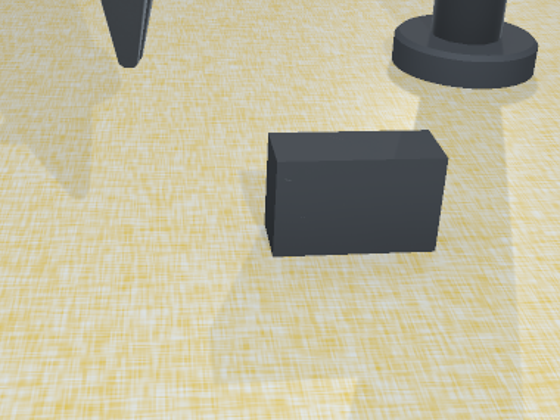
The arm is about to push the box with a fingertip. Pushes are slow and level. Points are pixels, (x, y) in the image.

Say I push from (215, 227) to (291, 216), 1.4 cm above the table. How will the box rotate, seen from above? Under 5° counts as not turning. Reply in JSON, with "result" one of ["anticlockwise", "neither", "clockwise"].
{"result": "neither"}
